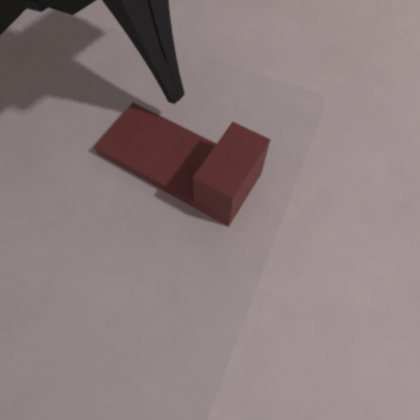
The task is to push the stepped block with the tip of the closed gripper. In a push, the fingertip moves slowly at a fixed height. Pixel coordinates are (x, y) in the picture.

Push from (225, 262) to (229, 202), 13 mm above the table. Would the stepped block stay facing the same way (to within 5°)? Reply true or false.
false

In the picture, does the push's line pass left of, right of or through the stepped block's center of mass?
Right of it

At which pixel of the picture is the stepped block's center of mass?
(199, 164)
